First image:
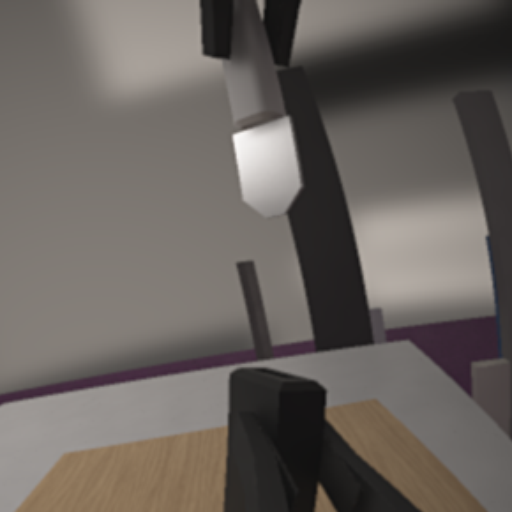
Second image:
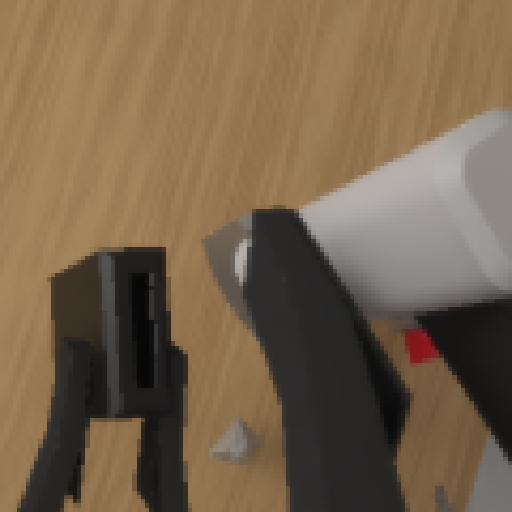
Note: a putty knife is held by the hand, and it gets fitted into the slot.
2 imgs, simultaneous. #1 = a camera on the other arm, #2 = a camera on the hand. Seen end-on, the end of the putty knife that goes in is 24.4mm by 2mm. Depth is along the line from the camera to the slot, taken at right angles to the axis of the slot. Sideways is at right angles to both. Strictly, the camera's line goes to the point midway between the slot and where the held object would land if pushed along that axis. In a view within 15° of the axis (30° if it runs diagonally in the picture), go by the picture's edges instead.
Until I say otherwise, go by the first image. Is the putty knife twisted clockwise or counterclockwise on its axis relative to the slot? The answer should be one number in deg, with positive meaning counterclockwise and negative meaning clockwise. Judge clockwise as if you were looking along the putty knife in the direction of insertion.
29

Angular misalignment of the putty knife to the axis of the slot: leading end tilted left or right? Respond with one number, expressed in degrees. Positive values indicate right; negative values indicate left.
4

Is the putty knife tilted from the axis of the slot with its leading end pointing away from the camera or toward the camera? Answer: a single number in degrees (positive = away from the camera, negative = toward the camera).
2

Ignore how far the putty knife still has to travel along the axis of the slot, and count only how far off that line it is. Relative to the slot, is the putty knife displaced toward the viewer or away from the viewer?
Away from the viewer

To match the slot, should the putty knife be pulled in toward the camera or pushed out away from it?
Pulled in

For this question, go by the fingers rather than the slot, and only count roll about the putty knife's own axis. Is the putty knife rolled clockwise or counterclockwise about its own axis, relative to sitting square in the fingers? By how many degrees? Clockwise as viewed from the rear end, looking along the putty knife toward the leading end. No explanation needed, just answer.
29° counterclockwise
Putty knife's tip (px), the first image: (275, 216)
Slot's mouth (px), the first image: (275, 373)
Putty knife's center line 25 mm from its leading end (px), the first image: (265, 147)
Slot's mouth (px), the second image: (143, 330)
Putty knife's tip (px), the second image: (228, 297)
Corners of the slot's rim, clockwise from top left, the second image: (130, 274), (150, 273), (156, 387), (137, 388)
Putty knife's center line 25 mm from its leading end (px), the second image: (267, 284)
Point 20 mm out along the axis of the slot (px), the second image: (168, 325)
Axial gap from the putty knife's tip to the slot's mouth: 53 mm
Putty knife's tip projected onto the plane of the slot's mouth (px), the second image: (152, 317)
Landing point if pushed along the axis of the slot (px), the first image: (277, 372)

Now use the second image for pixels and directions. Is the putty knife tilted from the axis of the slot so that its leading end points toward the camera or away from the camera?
Away

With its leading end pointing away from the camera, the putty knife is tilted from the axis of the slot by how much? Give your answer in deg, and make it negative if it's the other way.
4
